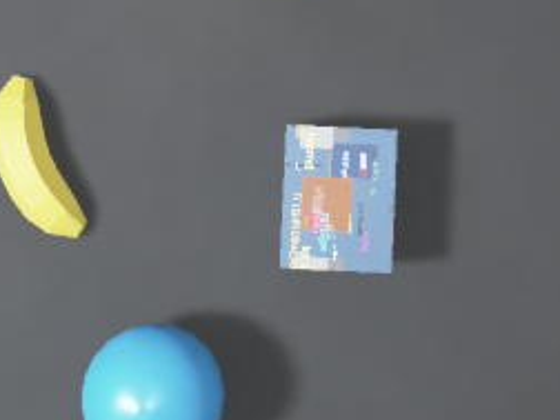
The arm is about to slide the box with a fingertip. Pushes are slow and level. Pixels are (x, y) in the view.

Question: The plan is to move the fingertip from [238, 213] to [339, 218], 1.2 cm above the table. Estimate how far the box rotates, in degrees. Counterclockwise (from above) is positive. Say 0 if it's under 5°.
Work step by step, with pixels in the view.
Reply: In the view, it goes mostly right.
The center of mass is at [337, 195].
The push's line passes below the center of mass.
Pushing right, below the center of mass, turns it counterclockwise.
Answer: 25
